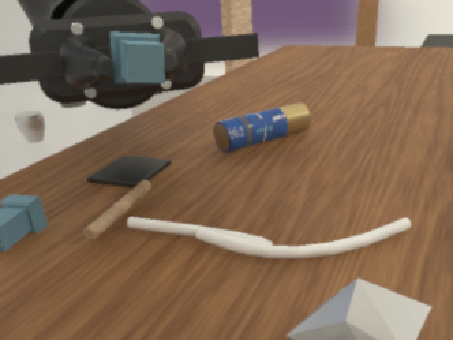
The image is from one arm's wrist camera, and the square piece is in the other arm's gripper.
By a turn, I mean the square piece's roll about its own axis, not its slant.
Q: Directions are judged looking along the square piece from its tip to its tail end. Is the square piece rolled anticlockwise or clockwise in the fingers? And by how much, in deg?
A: Clockwise, 7°
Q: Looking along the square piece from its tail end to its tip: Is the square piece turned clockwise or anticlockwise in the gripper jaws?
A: Anticlockwise
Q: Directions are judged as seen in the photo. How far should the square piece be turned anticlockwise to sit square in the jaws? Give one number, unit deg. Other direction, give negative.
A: 7
